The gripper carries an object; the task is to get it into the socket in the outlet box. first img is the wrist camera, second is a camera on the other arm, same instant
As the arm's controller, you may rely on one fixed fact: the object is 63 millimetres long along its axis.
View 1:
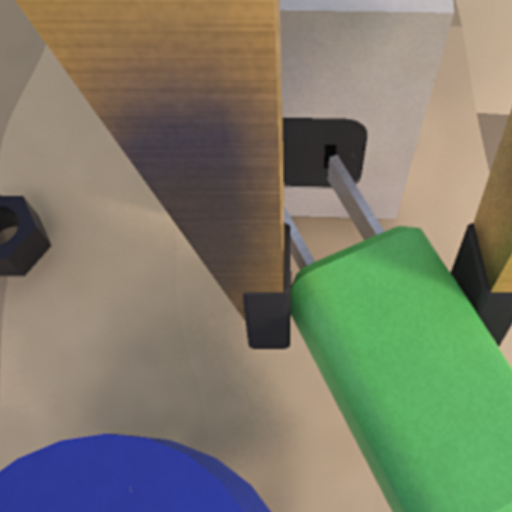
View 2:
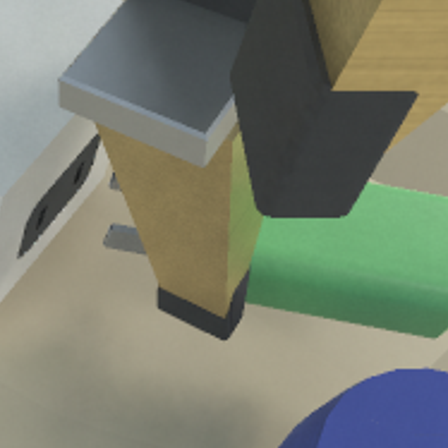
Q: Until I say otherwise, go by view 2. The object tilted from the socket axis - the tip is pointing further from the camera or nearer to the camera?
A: Nearer

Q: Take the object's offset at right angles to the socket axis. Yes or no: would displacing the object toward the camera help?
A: No

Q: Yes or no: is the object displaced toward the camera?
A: Yes

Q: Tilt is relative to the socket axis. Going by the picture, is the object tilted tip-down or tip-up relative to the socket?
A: tip-down

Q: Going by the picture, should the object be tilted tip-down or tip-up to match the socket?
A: tip-up

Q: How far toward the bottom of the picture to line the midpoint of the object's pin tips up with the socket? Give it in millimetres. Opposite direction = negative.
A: 3.5

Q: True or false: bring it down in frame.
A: True

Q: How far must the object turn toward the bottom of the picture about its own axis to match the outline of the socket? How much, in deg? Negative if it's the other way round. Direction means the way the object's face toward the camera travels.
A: 1

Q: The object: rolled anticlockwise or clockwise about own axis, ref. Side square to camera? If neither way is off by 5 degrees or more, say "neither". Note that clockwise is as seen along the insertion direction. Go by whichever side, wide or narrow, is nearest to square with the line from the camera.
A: Clockwise
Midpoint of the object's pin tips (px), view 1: [299, 179]
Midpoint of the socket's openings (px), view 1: [297, 156]
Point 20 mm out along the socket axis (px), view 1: [293, 246]
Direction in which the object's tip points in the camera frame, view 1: [-0.43, -0.84, 0.33]
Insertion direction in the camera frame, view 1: [0.04, -0.92, 0.39]
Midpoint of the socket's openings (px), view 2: [60, 195]
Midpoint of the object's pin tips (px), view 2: [109, 205]
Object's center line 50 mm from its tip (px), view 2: [382, 256]
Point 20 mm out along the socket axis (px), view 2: [150, 254]
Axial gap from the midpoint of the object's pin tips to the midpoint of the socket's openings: 9.4 mm
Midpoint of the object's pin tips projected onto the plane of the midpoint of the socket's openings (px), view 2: [66, 177]
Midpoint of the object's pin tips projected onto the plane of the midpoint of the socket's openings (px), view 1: [301, 136]
